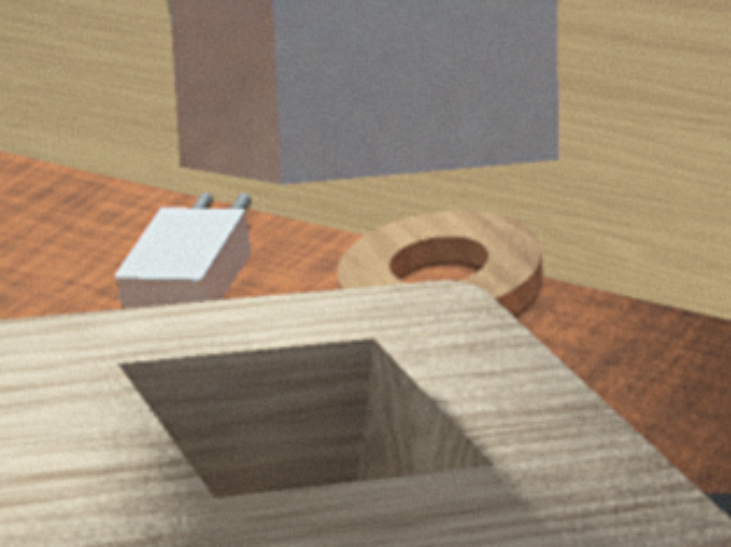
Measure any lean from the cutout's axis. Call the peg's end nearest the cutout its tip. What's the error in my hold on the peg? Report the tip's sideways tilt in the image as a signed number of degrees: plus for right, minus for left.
8°
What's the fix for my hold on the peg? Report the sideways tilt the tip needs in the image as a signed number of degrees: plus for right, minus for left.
-8°
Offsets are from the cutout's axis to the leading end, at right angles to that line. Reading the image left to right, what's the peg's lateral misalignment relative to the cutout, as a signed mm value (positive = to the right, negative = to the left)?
+4 mm
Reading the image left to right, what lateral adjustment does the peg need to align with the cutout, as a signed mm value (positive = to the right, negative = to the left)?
-4 mm
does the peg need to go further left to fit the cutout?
yes
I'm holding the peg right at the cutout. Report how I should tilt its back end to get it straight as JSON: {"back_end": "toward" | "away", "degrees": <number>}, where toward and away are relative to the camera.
{"back_end": "toward", "degrees": 16}
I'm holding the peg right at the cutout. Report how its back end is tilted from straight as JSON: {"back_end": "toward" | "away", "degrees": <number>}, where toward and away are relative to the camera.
{"back_end": "away", "degrees": 16}
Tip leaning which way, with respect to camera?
Toward the camera.
